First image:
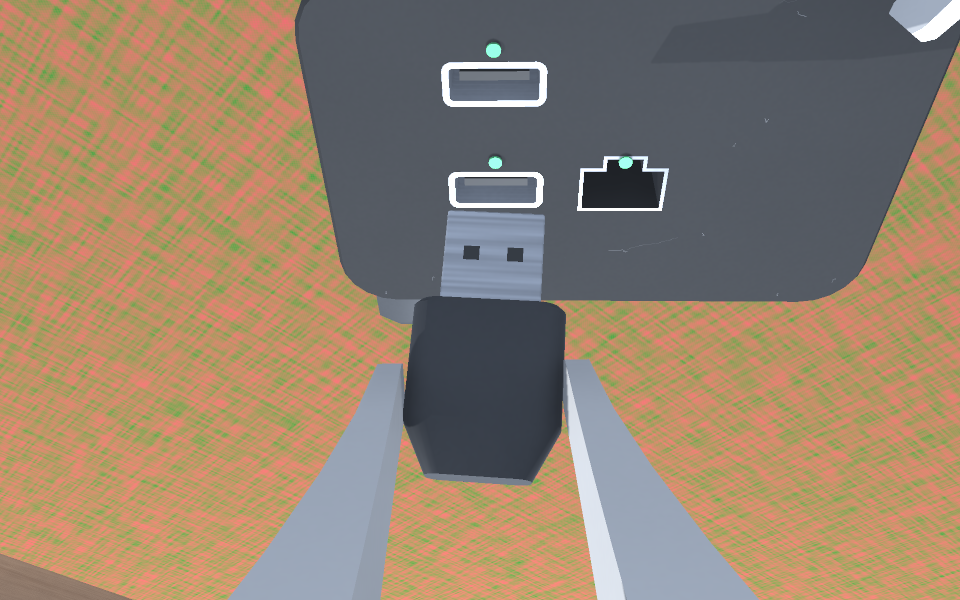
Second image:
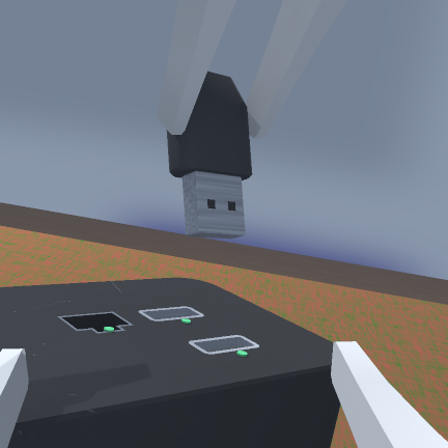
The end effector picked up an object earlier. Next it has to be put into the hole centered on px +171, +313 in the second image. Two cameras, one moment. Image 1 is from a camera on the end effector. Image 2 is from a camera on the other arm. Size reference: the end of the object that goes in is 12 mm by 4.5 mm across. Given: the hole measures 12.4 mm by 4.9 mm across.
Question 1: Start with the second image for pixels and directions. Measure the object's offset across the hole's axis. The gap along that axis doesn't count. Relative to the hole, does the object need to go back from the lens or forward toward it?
Back from the lens, 8.9 mm.

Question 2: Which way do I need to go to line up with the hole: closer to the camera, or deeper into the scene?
Deeper into the scene.

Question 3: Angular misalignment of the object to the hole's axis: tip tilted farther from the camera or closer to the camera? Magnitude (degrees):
closer, 21.0 degrees

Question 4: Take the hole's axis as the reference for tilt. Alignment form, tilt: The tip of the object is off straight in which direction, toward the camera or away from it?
The tip is off straight by 21.0° toward the camera.

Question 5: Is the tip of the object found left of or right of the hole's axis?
right
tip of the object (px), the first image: x=496, y=219
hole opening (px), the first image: x=495, y=190
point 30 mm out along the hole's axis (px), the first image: x=491, y=335
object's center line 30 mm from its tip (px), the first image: x=479, y=459
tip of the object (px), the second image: x=216, y=235
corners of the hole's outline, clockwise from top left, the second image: x=142, y=312, x=187, y=307, x=200, y=315, x=154, y=319
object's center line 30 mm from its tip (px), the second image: x=205, y=88
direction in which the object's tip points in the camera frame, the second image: [0.07, 0.99, -0.08]
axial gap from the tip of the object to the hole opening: 20.4 mm
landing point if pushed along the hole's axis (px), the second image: x=200, y=332
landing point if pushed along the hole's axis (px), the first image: x=499, y=128
